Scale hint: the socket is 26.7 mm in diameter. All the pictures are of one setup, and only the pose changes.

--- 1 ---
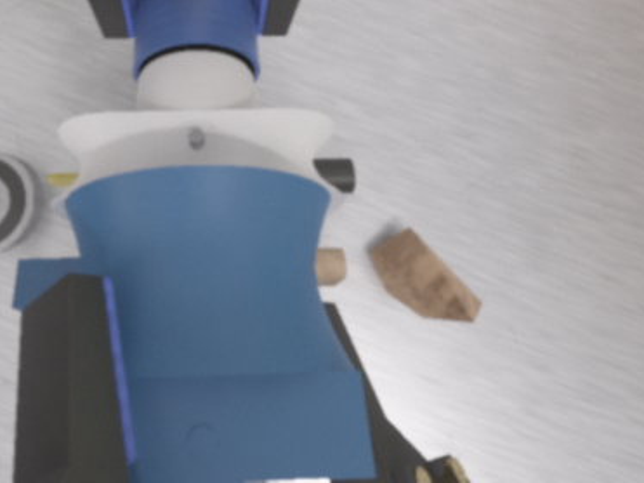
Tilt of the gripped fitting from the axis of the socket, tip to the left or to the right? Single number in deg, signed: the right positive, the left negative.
0
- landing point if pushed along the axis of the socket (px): [195, 74]

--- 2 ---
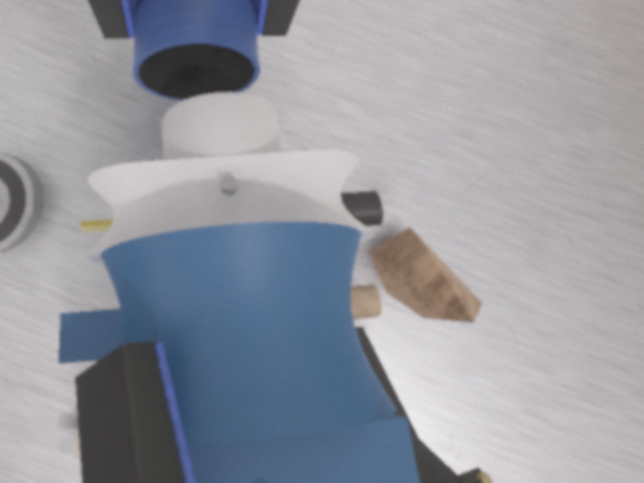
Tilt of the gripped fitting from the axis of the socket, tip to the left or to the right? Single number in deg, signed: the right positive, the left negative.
-3
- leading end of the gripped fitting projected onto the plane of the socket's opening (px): [217, 83]

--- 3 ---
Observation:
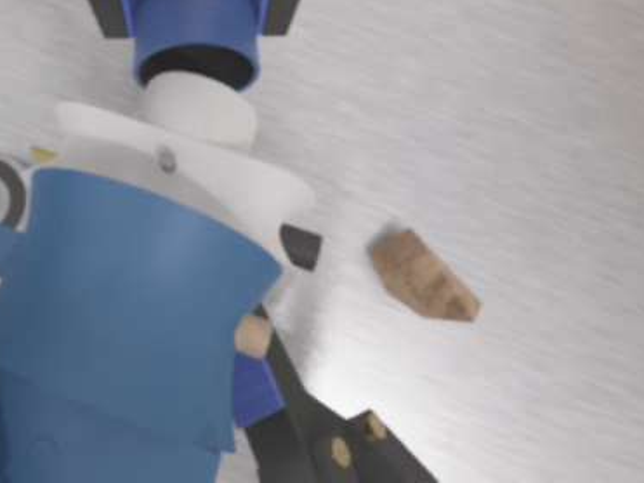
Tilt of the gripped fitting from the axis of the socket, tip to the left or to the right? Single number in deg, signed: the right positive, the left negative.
+21
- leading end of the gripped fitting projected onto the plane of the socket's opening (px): [202, 77]
